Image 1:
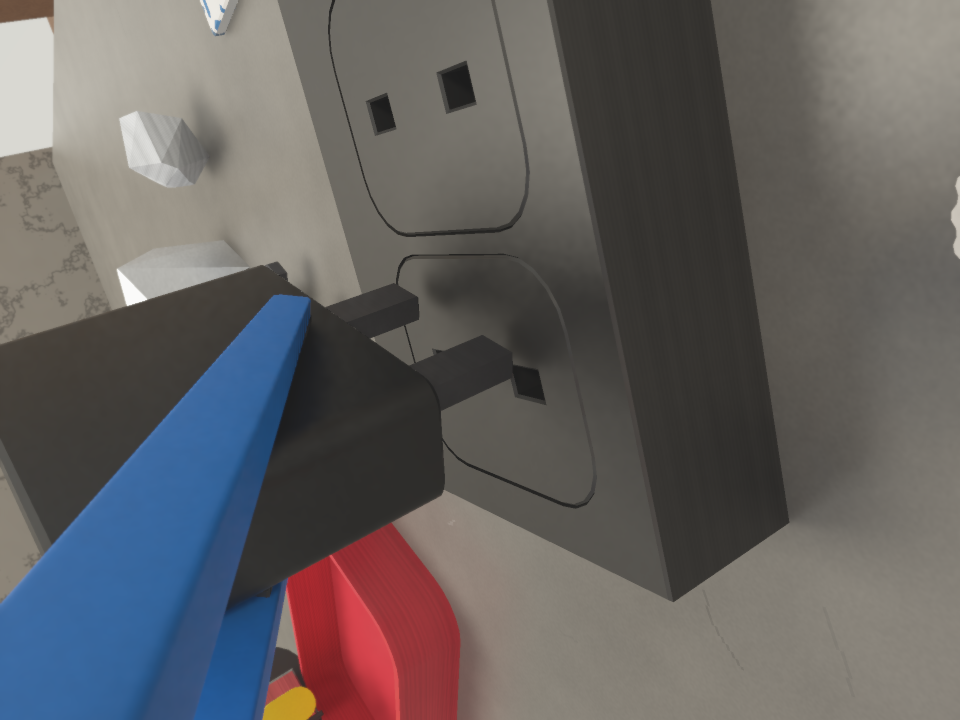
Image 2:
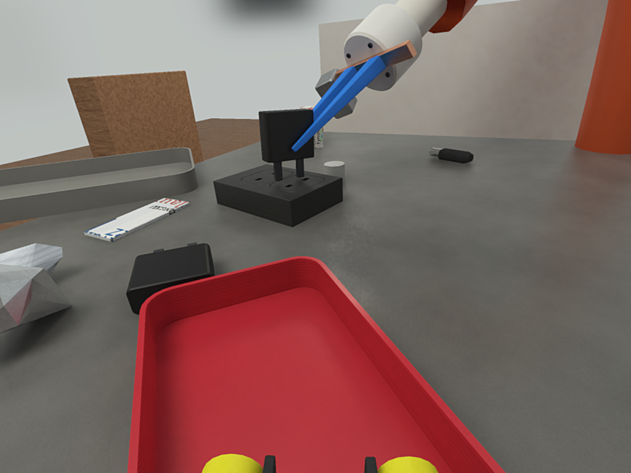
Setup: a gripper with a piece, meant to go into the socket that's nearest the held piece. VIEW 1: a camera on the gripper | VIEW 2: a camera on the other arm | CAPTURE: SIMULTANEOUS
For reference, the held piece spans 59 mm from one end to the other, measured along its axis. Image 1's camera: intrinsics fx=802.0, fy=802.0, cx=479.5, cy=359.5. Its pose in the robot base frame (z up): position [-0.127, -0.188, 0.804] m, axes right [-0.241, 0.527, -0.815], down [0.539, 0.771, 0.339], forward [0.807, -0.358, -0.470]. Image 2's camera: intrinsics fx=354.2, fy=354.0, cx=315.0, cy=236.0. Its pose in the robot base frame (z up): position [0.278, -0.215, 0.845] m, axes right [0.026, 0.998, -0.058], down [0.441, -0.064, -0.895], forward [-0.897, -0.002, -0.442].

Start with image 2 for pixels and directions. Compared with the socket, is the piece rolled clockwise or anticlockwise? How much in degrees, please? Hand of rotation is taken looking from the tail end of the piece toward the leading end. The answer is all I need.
19° clockwise

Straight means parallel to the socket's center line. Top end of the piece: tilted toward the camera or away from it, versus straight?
Away

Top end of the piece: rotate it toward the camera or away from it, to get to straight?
Toward

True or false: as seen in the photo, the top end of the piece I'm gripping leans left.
False

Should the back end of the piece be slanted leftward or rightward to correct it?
It should be slanted leftward.

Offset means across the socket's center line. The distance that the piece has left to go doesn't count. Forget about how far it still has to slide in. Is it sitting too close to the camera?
No
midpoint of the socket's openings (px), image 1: (483, 374)
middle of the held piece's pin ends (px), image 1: (451, 325)
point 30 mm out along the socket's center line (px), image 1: (298, 453)
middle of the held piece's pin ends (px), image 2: (289, 178)
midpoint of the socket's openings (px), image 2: (297, 182)
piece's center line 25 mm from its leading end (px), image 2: (288, 150)
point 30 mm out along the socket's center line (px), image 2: (294, 148)
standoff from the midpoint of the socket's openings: 2.5 mm
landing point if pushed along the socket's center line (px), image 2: (289, 181)
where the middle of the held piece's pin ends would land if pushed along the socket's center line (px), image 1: (466, 320)
